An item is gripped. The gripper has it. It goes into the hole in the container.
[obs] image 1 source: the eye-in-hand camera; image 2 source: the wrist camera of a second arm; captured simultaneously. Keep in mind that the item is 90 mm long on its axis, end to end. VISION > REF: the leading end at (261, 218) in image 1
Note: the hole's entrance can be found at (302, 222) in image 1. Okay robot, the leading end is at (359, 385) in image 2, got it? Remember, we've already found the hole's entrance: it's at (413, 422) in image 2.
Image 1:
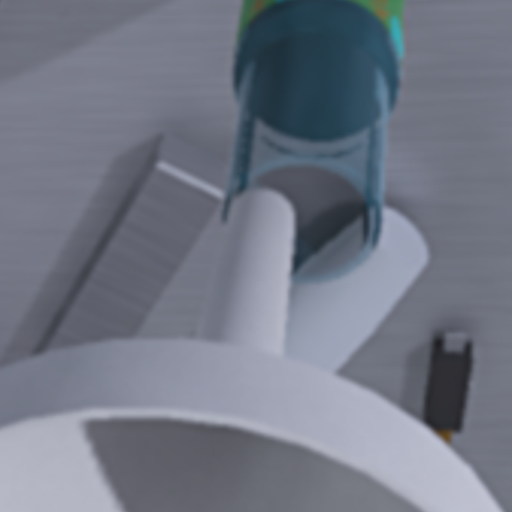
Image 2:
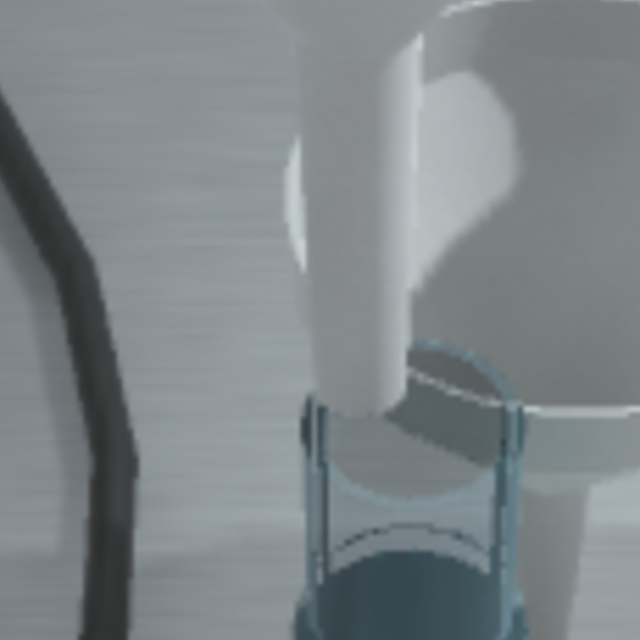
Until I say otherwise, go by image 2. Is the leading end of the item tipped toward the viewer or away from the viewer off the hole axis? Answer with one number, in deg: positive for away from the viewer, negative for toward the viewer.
-8
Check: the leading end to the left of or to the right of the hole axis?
Left
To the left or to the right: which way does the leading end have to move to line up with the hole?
Right
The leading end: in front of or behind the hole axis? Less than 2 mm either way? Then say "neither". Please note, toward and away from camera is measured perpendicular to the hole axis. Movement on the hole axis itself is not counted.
Behind
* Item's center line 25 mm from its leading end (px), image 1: (243, 320)
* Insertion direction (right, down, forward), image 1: [0.06, -0.74, 0.67]
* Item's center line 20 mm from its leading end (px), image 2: (358, 218)
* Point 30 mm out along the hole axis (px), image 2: (416, 201)
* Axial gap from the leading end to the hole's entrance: 2 mm
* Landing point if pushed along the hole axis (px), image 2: (359, 401)
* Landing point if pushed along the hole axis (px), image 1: (262, 207)
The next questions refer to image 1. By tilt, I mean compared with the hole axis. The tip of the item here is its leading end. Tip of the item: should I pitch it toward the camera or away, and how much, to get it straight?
Toward, 8°
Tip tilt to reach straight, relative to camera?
8° toward the camera.
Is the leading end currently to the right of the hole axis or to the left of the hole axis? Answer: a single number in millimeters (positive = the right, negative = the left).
-5
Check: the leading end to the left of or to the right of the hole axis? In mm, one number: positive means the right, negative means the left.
-5
